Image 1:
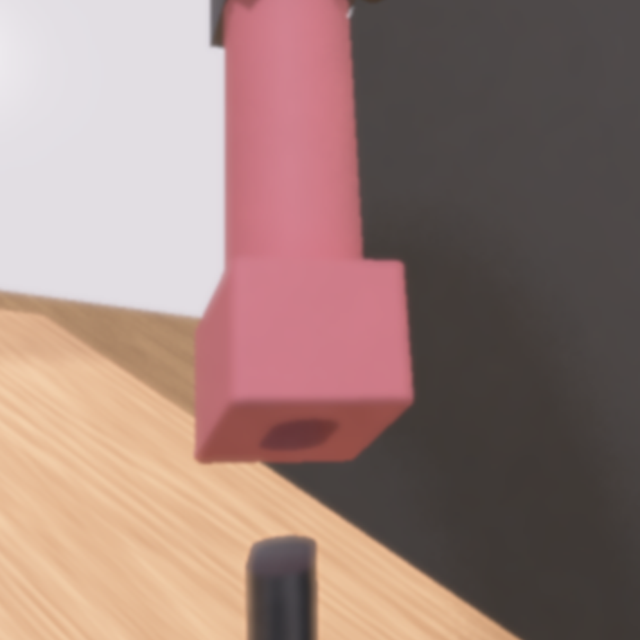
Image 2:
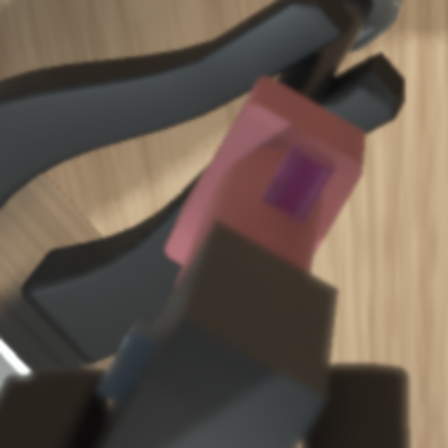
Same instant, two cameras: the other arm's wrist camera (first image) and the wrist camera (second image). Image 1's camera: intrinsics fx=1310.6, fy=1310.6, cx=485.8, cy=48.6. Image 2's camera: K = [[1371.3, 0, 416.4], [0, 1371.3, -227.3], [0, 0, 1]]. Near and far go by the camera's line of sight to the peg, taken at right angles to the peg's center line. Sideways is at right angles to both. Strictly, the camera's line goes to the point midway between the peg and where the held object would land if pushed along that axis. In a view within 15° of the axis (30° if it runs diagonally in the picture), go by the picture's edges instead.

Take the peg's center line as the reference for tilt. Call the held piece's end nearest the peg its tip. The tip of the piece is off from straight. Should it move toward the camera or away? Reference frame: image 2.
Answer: toward
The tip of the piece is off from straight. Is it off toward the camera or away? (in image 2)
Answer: away
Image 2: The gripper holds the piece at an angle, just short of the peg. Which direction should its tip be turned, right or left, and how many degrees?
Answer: Right, 5 degrees
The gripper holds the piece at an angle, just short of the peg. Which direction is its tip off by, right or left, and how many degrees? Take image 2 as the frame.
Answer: Left, 5 degrees
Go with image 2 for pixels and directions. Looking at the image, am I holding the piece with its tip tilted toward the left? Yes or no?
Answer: Yes
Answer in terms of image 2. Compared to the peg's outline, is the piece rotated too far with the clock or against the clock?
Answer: against
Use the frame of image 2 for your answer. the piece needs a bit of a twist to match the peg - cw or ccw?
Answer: cw
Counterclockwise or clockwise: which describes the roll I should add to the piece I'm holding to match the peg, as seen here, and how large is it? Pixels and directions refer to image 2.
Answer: Clockwise, 16°.
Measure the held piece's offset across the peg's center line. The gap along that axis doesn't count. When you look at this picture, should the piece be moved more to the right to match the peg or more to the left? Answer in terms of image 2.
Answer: left
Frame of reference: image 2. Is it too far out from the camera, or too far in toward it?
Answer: Too far in toward the camera, 4.7 mm.
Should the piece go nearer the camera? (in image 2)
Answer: No
